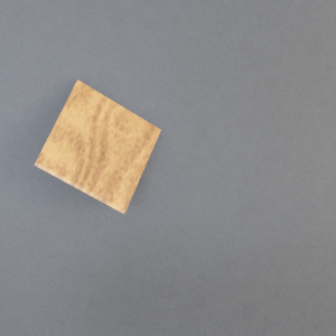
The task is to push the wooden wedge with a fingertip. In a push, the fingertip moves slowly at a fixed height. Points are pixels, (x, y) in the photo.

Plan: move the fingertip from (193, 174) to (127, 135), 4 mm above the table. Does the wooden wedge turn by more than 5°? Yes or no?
Yes
